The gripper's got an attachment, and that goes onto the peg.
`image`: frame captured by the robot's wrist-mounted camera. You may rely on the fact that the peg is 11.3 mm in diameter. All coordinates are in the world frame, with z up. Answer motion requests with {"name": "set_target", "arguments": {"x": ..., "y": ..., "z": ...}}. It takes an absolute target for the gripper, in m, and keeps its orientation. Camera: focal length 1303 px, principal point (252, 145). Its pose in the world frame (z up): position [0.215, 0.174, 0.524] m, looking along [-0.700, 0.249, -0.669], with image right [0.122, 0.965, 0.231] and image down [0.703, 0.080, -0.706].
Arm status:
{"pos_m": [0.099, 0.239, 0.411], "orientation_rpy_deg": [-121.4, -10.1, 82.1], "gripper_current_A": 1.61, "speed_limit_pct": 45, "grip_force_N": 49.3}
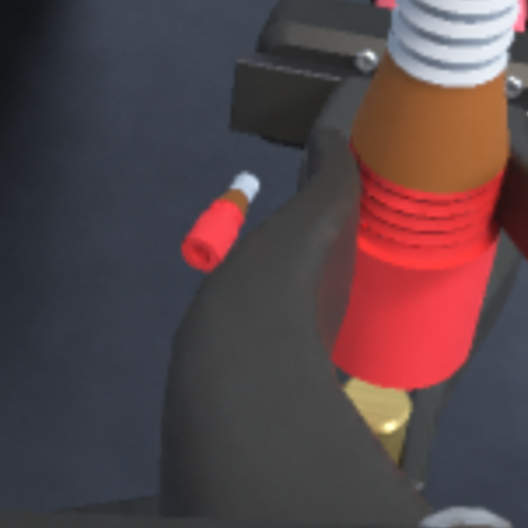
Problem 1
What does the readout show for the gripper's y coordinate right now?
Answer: 0.239

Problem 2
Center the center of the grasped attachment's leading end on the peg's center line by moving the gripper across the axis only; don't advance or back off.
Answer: {"name": "set_target", "arguments": {"x": 0.097, "y": 0.239, "z": 0.411}}

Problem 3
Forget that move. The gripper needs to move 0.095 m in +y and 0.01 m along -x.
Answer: {"name": "set_target", "arguments": {"x": 0.089, "y": 0.334, "z": 0.411}}
